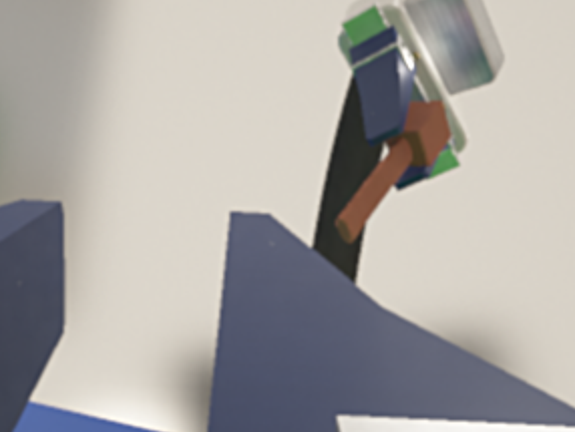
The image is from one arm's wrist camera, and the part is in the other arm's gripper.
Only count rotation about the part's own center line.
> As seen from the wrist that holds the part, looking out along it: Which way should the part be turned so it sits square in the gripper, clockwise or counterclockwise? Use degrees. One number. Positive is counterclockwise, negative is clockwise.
-13
